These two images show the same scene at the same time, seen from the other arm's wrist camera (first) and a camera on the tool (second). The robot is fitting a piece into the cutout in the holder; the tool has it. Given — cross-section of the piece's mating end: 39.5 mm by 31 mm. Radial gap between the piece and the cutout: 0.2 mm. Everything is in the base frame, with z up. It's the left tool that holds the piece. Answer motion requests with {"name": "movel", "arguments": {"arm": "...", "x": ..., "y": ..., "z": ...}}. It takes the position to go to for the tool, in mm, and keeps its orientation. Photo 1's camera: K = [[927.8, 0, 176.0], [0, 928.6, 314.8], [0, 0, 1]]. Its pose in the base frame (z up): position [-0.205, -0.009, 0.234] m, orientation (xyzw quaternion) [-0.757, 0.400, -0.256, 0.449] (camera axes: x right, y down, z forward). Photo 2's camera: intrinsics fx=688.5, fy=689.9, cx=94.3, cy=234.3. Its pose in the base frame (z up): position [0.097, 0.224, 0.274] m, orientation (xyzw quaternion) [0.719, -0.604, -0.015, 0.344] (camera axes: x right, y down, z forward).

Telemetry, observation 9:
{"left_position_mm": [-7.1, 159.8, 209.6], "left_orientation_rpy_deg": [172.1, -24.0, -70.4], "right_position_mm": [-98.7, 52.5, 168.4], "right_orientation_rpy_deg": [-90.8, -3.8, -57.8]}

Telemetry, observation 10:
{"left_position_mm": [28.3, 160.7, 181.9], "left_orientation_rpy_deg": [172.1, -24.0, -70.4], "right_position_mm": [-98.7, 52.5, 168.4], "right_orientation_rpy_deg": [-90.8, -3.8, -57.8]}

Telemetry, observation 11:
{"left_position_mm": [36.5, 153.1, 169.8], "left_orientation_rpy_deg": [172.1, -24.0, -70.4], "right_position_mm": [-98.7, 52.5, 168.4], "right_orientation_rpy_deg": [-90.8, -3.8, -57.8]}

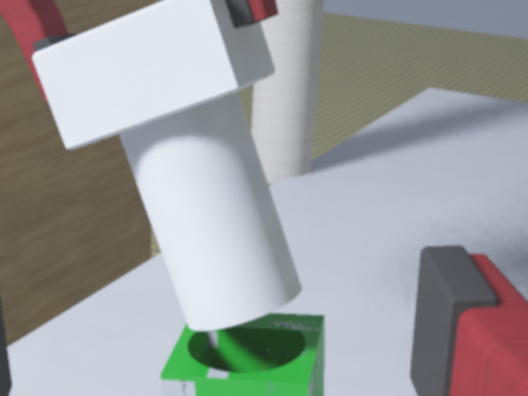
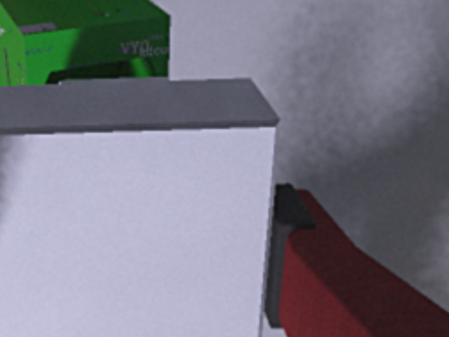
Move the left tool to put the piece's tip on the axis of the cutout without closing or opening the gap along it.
{"name": "movel", "arguments": {"arm": "left", "x": 36.5, "y": 153.1, "z": 169.8}}
